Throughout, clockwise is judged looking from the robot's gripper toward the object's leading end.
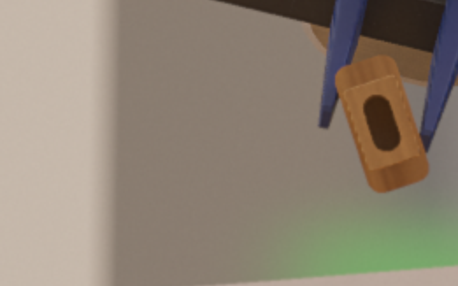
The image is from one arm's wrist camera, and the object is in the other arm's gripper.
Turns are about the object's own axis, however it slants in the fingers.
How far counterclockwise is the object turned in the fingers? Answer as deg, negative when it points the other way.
-32
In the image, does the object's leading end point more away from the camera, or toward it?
toward
